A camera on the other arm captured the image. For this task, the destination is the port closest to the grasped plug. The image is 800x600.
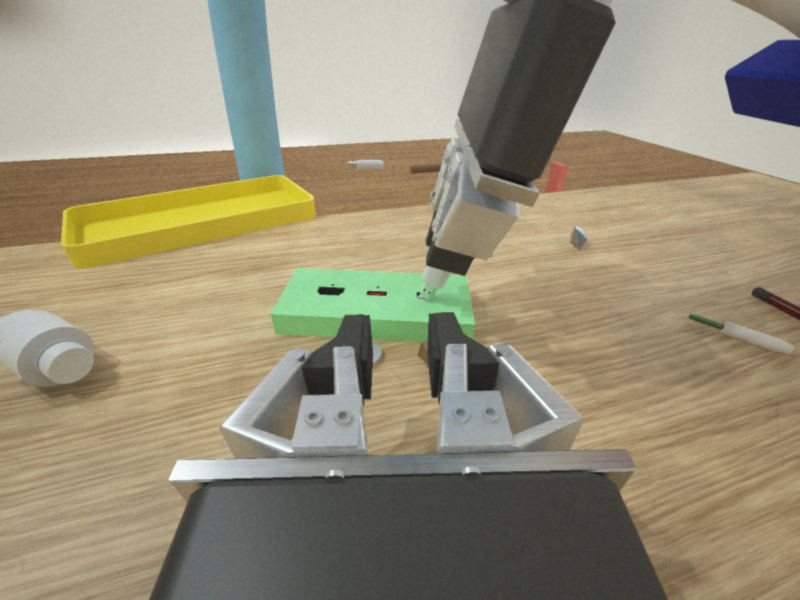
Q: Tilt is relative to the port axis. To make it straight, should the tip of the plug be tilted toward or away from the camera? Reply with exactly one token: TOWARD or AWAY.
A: TOWARD
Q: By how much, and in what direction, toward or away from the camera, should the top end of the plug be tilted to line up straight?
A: 8° away from the camera
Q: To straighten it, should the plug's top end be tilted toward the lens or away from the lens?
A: Away from the lens, 8 degrees.
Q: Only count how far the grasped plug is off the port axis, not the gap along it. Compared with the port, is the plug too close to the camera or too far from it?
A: Too close
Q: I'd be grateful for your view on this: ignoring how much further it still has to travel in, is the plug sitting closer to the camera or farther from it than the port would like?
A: closer
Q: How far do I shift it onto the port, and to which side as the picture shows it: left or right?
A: 1.7 mm to the left
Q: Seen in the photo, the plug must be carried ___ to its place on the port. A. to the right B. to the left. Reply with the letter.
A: B
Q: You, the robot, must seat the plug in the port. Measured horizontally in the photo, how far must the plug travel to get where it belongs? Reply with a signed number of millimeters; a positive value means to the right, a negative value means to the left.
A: -1.7 mm
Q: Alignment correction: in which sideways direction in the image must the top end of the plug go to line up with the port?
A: Left
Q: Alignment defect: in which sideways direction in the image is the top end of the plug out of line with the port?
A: Right
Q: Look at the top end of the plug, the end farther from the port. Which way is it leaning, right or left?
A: Right
